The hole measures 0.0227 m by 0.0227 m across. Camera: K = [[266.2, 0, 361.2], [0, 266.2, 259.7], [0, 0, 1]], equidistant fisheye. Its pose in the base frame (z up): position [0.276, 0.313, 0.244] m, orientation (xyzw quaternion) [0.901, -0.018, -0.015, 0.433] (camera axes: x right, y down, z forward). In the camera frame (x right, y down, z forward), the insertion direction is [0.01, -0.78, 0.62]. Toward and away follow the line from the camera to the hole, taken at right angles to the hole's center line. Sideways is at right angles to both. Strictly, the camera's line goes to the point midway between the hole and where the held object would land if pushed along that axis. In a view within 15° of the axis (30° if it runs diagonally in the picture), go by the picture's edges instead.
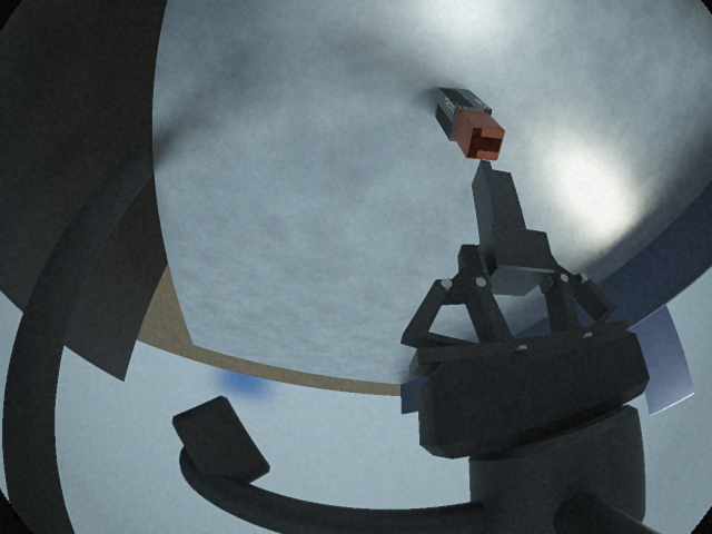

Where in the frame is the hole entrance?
(485, 144)
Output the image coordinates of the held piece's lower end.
(492, 175)
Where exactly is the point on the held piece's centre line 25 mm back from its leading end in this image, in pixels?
(499, 206)
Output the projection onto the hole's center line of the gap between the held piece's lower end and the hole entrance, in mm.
26.1
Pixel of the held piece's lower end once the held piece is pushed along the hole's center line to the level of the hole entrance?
(478, 154)
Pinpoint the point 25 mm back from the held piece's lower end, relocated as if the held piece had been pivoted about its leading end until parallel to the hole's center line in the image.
(507, 201)
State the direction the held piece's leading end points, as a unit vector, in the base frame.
[0.12, 0.19, -0.98]
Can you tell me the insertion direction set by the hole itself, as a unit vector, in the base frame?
[0.00, 0.00, -1.00]
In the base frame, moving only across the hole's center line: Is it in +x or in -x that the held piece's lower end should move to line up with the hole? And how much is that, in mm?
3.1 mm +x
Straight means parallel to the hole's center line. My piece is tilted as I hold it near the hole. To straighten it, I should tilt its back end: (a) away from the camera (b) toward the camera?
b
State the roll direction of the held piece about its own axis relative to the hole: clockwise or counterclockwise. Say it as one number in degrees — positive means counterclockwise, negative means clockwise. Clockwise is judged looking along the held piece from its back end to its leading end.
-1
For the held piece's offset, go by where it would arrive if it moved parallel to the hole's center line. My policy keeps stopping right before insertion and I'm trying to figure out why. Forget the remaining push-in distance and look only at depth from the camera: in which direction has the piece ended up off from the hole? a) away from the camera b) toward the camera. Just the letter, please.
a
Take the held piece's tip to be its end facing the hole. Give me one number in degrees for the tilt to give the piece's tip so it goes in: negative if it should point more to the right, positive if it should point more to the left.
+12°
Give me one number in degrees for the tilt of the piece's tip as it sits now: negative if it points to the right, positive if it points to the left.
-12°
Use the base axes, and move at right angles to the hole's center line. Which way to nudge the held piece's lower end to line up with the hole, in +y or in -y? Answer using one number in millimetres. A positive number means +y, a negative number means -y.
+8.5
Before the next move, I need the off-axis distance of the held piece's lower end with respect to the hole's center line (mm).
9.1
